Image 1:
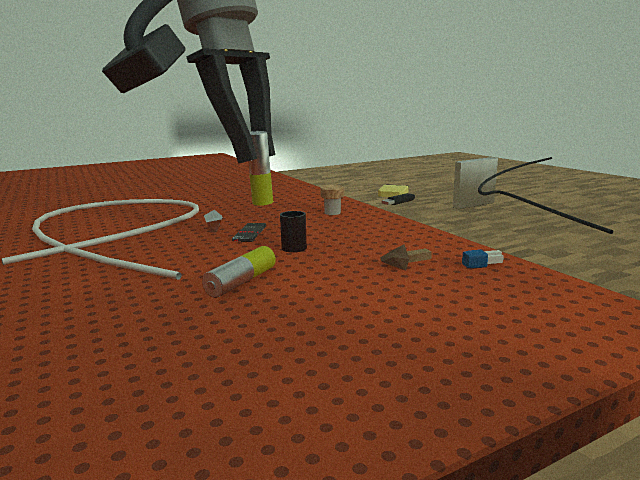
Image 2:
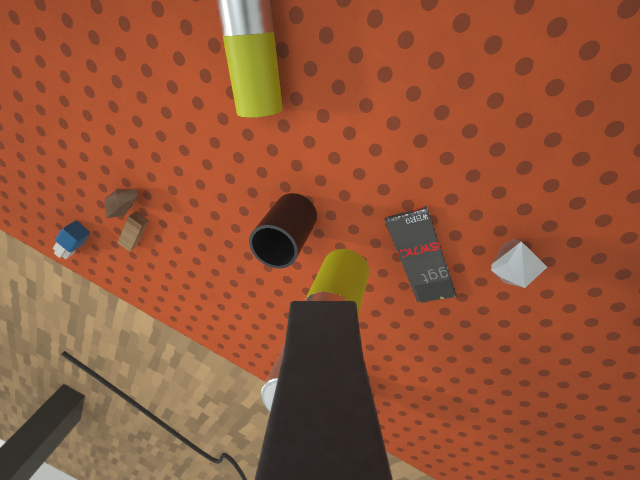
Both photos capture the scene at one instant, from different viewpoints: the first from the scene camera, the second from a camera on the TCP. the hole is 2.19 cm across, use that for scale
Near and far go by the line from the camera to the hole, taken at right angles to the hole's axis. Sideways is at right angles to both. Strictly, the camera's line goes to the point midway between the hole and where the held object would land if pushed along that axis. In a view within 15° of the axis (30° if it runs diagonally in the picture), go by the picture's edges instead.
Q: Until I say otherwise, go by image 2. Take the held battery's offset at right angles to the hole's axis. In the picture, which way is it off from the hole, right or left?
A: right
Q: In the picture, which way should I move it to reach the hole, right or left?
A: left
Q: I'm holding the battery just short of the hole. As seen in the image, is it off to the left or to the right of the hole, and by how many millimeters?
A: To the right, 34.8 mm
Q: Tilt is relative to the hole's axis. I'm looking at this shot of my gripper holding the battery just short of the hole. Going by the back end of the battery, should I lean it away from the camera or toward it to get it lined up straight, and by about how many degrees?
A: Away from the camera, 3°
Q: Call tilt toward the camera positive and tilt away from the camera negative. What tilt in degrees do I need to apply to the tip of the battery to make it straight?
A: +3°
